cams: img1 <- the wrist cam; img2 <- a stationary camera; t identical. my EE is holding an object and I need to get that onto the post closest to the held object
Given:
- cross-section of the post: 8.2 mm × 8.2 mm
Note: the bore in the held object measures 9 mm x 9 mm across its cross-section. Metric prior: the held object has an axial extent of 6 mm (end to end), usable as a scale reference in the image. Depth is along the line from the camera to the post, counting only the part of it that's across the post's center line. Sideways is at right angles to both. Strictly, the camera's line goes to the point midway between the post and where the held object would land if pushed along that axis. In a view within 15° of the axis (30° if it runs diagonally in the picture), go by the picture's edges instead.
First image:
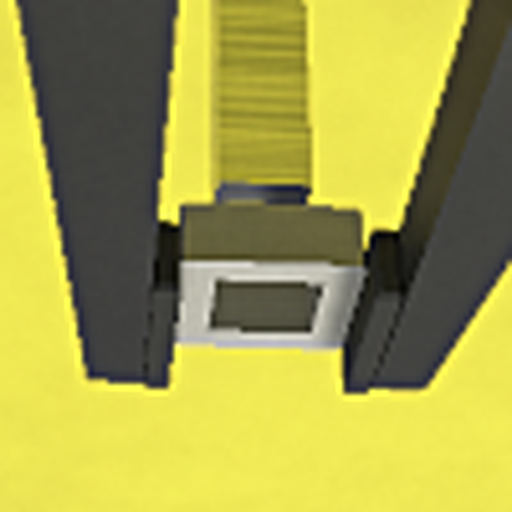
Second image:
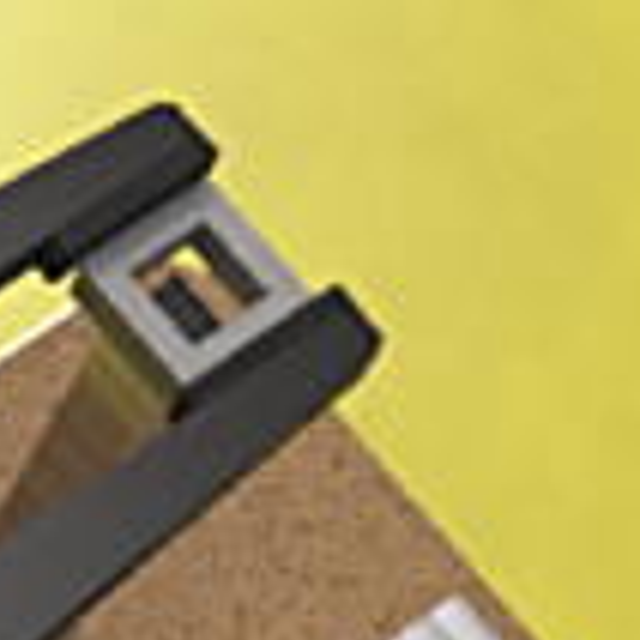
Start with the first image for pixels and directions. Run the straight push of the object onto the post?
Yes. It's lined up and straight, so slide it straight on.
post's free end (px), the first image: (260, 208)
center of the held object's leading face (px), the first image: (263, 248)
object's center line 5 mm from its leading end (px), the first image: (264, 299)
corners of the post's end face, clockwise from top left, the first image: (217, 181), (313, 185), (301, 234), (210, 230)
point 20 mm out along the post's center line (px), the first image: (263, 417)
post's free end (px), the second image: (172, 329)
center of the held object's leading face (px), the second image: (183, 310)
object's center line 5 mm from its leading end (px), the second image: (196, 286)
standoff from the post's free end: 3.9 mm
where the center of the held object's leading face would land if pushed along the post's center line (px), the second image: (172, 327)
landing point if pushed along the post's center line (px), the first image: (262, 209)
